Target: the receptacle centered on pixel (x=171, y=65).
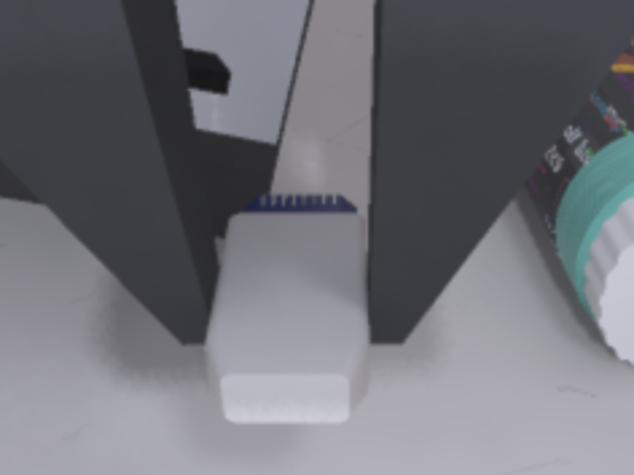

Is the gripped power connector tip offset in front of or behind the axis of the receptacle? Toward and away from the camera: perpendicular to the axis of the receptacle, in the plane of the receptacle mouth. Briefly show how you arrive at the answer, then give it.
Tip at [300, 210], receptacle at [171, 65]
Gap along the axis ≈ 3.9 mm
Pushed straight in, it lands at [301, 200]
Its miss has a component of 94.1 px away from the viewer
Scale that way ≈ 5.12 px/mm
Offset = 94.1 / 5.12 = 18.4 mm
Answer: behind
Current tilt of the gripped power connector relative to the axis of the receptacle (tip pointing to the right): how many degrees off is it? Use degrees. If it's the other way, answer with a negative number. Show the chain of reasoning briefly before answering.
Tip at [300, 210]
30 mm back along its center line: [291, 312]
If it were straight, that would be at [286, 311]
The difference has a component of 6.0 px to the right
At about 6.62 px/mm, that's 6.0 / 6.62 = 0.9 mm
Its back end leans asin(0.9 / 30) = 2° that way, so its tip points to the left
Answer: -2
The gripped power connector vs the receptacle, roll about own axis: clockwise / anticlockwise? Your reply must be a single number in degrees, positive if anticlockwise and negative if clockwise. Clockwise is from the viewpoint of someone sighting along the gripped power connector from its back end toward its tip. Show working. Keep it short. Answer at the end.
Across its tip, its midline runs from [242, 211] to [357, 210]
Matched to the receptacle, that would run from [243, 200] to [356, 221]
So it's rolled about 13° anticlockwise
Answer: 13
